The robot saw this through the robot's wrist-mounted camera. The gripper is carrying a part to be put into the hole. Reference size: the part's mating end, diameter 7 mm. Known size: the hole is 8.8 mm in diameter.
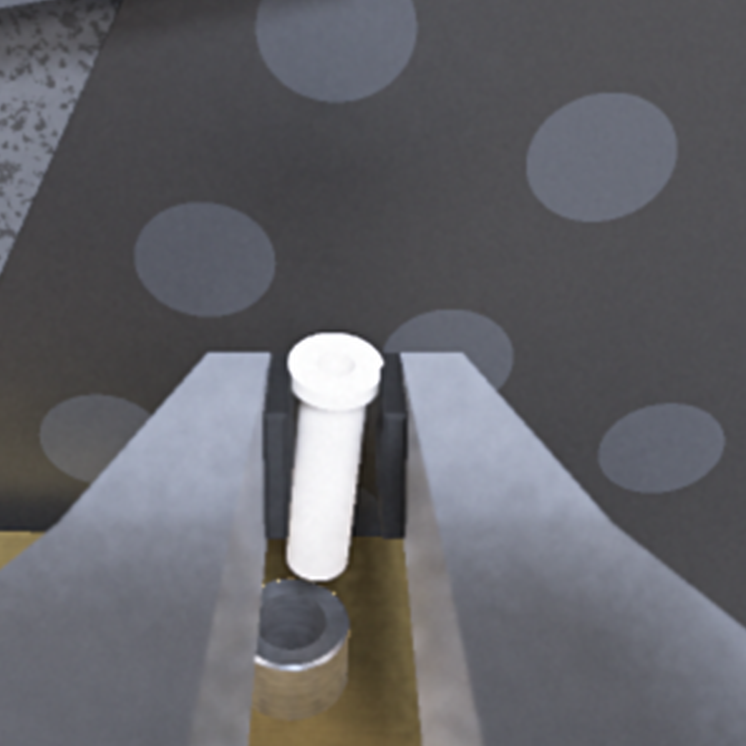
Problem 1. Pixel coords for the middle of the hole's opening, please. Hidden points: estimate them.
x=290, y=621
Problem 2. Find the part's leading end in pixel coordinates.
x=317, y=557
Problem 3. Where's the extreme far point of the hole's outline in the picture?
x=291, y=593
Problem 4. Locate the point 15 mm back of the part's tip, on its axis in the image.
x=326, y=466
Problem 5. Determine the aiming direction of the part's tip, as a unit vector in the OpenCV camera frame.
[-0.07, 0.72, 0.69]
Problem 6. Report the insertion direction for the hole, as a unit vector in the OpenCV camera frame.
[-0.02, 0.72, 0.69]
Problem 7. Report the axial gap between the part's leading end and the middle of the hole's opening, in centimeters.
1.20
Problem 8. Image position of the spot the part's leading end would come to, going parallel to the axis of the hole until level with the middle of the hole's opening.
x=316, y=621
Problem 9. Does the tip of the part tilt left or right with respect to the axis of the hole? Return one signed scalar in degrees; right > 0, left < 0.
-3
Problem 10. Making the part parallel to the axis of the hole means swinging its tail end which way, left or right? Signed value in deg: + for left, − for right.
+3
